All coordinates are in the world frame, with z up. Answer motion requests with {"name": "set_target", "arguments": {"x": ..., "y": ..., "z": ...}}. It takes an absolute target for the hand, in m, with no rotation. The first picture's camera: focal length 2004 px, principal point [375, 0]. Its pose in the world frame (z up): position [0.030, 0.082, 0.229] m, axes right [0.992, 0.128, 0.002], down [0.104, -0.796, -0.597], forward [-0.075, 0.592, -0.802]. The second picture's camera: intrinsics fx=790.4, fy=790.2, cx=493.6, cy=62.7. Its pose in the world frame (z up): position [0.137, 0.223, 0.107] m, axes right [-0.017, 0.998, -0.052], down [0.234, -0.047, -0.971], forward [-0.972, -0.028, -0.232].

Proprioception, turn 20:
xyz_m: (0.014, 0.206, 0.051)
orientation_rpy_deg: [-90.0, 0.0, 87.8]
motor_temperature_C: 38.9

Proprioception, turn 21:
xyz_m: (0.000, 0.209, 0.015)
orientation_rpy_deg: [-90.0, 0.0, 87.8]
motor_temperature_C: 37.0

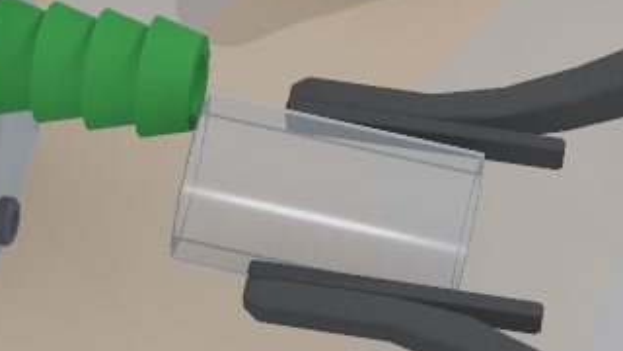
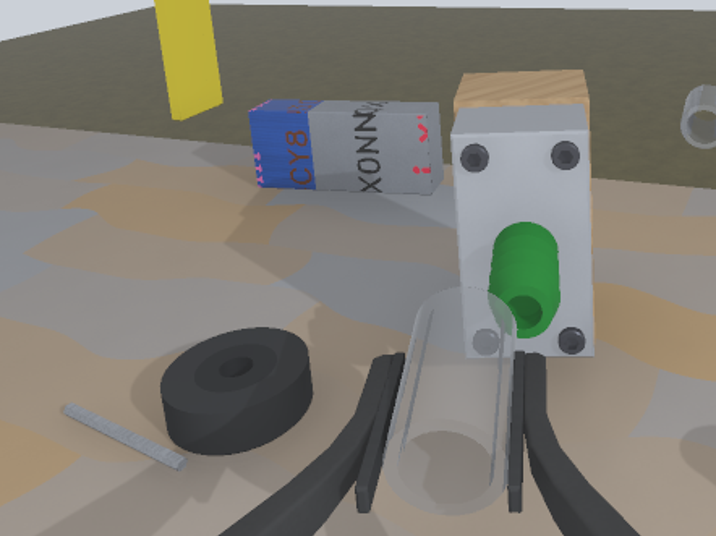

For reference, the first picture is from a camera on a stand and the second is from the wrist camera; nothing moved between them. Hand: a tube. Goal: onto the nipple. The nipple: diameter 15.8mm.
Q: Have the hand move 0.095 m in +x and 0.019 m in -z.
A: {"name": "set_target", "arguments": {"x": 0.095, "y": 0.209, "z": -0.004}}

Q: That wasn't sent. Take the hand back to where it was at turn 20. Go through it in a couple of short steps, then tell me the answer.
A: Now at (0.000, 0.209, 0.015)
Move by (0.014, -0.003, 0.036)
x: 0.000 + 0.014 = 0.014
y: 0.209 - 0.003 = 0.206
z: 0.015 + 0.036 = 0.051
Answer: {"name": "set_target", "arguments": {"x": 0.014, "y": 0.206, "z": 0.051}}

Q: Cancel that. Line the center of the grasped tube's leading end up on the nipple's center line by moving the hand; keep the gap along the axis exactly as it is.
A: {"name": "set_target", "arguments": {"x": 0.000, "y": 0.221, "z": 0.018}}
